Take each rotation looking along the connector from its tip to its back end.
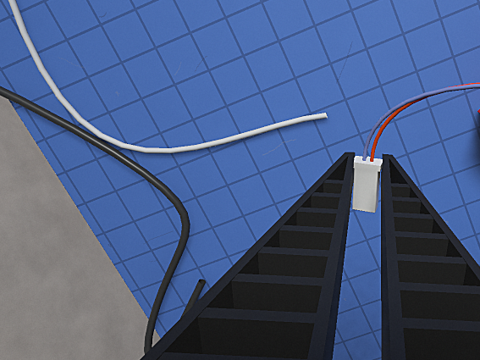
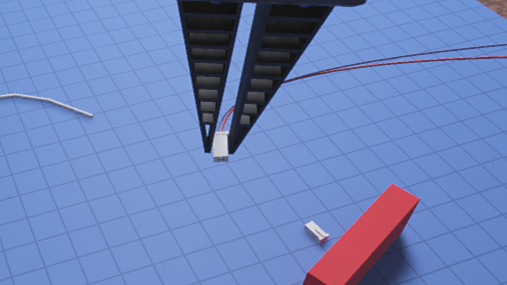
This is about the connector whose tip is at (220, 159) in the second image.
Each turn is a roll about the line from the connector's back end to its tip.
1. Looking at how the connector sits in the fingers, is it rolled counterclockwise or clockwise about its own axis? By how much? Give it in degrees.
12° counterclockwise
